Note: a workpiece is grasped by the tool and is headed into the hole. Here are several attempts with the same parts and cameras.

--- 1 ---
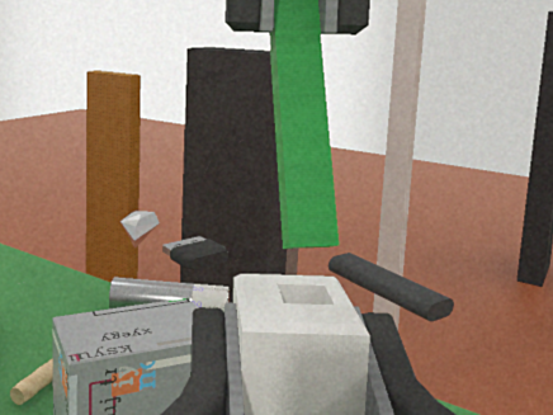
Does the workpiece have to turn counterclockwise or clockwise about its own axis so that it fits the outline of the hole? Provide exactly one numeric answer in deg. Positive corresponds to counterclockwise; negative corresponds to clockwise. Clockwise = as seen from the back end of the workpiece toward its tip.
0

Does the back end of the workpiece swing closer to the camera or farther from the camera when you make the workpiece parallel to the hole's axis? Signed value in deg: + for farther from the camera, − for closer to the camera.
-20

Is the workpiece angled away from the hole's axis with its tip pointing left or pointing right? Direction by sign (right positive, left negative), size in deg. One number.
7

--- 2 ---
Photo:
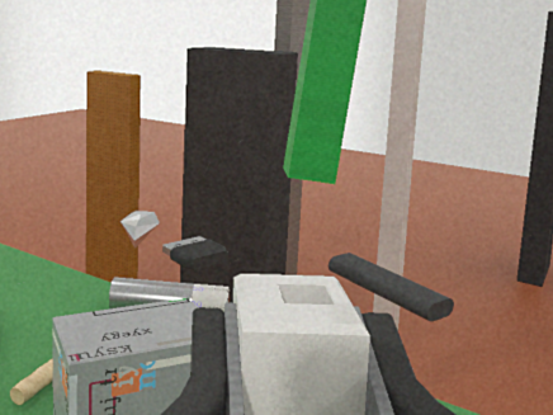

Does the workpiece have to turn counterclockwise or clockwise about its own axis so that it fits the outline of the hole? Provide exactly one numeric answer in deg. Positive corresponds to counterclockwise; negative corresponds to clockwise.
2

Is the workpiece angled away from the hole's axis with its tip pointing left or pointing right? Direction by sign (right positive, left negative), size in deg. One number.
-6

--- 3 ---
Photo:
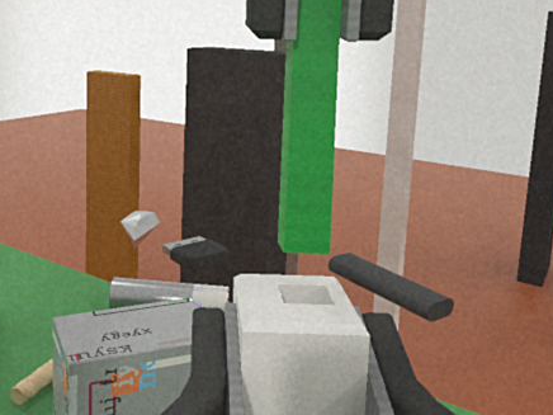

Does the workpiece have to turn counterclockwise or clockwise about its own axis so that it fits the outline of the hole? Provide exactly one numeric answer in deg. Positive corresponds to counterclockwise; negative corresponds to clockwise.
0

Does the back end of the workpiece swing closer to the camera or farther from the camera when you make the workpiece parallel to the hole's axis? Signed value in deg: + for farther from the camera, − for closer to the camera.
-6

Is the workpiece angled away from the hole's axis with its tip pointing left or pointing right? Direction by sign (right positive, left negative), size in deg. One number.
0

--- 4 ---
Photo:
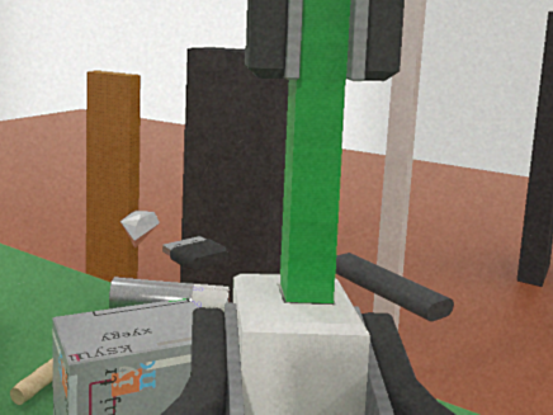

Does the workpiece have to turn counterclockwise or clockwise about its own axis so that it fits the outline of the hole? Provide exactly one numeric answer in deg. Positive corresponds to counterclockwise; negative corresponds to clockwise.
0

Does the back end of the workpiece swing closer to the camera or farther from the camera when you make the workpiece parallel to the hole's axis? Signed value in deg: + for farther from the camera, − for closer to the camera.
0

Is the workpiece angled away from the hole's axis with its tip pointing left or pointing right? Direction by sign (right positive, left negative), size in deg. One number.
0

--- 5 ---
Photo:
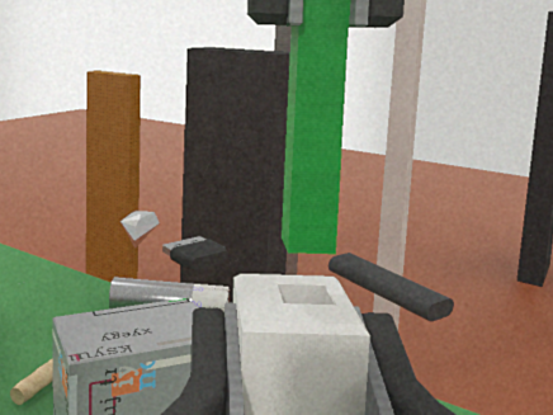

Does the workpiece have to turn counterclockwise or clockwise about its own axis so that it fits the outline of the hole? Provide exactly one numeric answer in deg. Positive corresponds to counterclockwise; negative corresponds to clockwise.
0

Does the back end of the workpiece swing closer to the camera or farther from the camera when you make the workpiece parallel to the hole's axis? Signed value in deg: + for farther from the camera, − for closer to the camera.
0

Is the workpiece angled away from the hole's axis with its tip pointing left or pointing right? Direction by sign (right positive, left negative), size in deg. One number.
0

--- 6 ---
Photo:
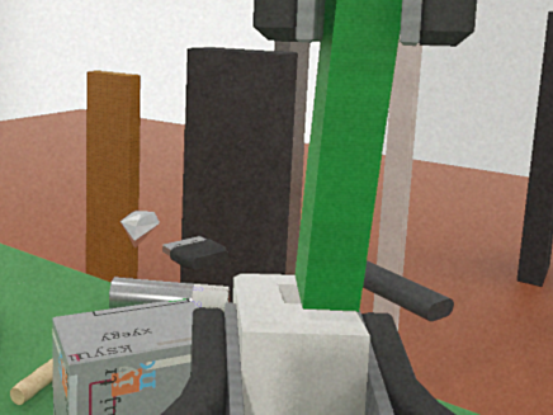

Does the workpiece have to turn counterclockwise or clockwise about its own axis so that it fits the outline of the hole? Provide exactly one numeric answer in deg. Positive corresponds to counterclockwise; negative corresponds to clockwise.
1

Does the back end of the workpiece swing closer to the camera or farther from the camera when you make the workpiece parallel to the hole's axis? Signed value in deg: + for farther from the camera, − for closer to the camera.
11

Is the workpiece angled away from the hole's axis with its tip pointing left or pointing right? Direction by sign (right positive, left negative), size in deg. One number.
-3

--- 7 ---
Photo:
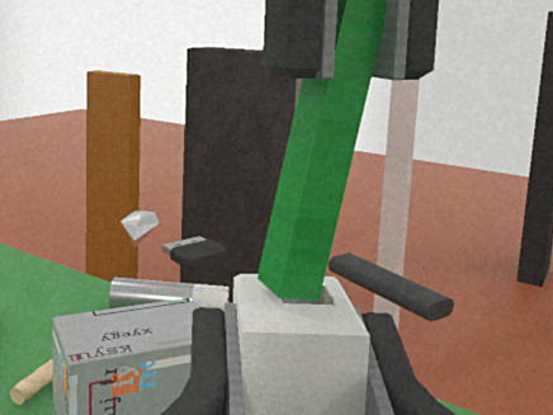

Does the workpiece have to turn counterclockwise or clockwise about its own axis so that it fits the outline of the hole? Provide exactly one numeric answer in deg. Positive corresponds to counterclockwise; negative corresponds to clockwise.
-21

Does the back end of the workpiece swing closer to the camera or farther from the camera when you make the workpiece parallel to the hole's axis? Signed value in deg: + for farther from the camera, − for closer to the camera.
-4

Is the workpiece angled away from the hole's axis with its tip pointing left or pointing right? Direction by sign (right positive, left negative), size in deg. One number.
-10

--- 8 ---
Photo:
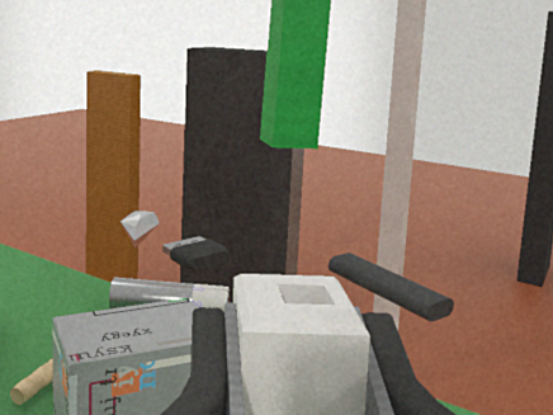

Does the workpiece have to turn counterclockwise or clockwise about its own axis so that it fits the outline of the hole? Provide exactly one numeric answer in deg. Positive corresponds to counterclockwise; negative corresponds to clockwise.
-9

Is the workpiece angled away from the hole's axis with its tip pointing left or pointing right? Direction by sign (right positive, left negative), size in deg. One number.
-2
